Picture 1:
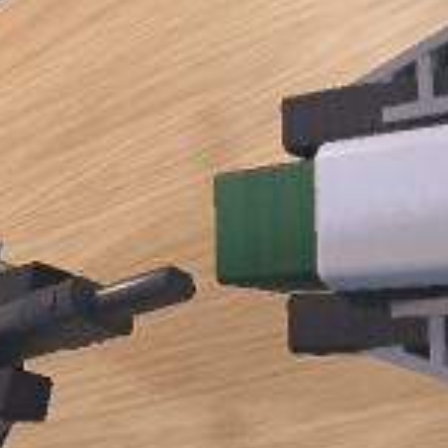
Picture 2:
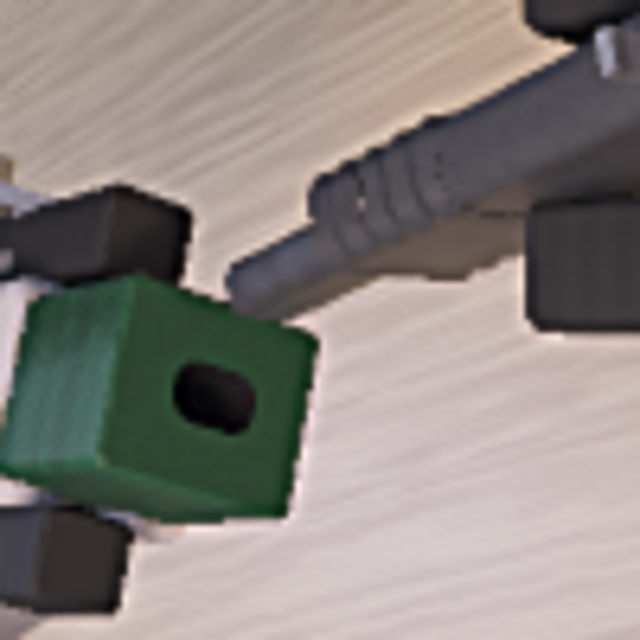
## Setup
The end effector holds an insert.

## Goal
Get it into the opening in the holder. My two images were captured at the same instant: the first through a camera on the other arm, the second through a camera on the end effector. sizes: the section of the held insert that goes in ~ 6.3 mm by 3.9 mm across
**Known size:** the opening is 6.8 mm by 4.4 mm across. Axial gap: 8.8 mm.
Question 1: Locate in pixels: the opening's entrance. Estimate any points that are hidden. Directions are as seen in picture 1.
(250, 235)

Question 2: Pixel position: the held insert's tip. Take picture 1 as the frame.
(181, 282)

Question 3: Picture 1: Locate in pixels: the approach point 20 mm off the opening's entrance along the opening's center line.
(131, 249)

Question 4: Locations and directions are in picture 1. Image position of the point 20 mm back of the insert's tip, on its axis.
(70, 316)

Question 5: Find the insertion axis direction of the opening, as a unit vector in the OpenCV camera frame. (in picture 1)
[0.68, 0.00, -0.73]

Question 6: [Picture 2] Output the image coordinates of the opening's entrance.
(214, 398)

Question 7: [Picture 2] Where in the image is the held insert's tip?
(263, 291)

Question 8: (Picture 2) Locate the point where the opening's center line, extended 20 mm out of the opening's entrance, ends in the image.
(394, 375)

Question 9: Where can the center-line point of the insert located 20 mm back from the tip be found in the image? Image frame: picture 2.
(461, 195)

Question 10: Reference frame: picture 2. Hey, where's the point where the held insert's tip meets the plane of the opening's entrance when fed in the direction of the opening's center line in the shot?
(190, 305)

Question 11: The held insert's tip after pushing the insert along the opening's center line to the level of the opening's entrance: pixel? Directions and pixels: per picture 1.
(236, 277)

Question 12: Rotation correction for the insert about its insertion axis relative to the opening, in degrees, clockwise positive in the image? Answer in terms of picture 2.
+13.5

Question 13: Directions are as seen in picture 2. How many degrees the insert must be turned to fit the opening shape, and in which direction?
13.5° clockwise

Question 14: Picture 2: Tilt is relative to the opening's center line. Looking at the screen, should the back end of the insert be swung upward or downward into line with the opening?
downward

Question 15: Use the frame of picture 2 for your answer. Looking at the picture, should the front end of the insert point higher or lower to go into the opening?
higher

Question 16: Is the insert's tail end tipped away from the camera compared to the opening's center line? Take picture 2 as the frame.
yes

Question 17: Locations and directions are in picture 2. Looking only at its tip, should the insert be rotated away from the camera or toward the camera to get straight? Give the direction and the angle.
Away from the camera, 3.3°

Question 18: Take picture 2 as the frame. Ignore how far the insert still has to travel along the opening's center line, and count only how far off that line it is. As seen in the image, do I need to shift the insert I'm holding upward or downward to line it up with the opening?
downward

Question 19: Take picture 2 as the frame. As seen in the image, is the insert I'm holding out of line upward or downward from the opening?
upward

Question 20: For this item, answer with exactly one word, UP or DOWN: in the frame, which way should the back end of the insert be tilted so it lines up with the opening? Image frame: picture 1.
UP
